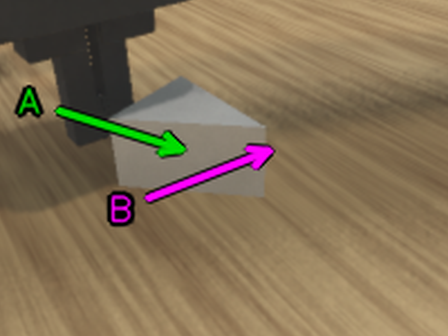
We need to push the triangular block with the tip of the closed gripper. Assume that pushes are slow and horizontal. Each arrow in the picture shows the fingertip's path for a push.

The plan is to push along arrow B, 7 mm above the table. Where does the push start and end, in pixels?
From (148, 198) to (268, 150)

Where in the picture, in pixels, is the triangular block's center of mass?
(186, 139)

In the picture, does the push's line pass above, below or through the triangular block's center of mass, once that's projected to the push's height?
Below it

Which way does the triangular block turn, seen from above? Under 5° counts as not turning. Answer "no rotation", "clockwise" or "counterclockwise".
counterclockwise
